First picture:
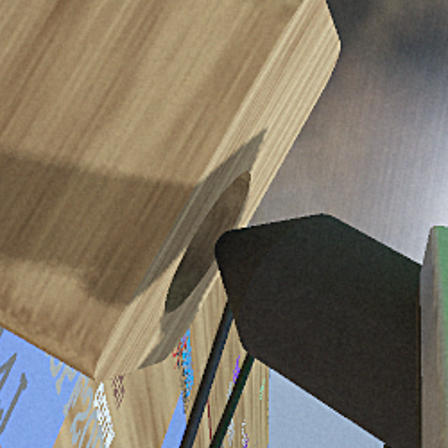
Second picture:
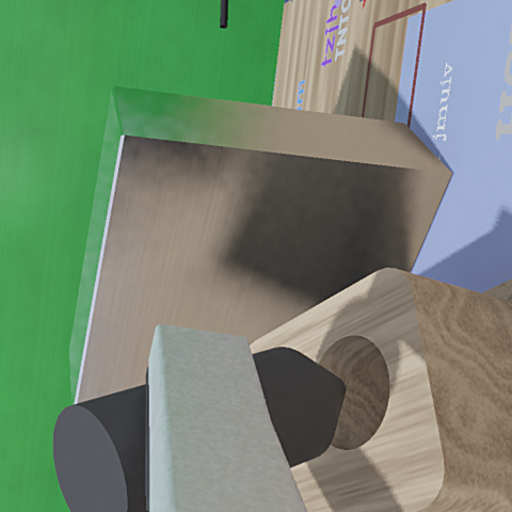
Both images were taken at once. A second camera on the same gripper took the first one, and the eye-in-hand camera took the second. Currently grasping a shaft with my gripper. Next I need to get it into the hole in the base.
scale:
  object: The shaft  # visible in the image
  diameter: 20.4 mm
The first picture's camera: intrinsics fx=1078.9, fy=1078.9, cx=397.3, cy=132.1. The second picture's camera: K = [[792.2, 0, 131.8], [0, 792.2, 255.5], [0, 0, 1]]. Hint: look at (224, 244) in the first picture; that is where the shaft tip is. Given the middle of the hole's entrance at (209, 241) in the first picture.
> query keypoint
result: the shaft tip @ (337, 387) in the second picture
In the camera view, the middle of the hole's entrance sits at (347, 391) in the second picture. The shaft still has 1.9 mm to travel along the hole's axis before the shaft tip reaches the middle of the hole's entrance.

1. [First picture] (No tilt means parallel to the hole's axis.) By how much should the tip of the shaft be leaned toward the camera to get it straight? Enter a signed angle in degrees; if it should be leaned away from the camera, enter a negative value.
23°

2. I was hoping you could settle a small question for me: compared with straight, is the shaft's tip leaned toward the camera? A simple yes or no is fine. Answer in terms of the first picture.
No

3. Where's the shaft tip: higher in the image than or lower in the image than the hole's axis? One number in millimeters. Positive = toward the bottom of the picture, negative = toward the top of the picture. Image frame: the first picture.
-0.7

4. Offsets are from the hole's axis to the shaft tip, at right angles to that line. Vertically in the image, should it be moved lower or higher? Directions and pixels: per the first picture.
Lower

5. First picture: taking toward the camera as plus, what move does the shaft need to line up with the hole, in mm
+0.7 mm

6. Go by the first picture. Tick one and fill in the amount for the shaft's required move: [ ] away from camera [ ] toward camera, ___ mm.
Toward camera, 0.7 mm
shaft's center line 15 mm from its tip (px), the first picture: (310, 295)
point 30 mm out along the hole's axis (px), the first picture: (406, 352)
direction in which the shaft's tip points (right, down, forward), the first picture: [-0.80, -0.39, 0.46]
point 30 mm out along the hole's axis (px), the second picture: (212, 365)
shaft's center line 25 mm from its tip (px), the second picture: (238, 421)
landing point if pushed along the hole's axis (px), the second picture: (344, 388)
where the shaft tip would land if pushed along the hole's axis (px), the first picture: (212, 237)
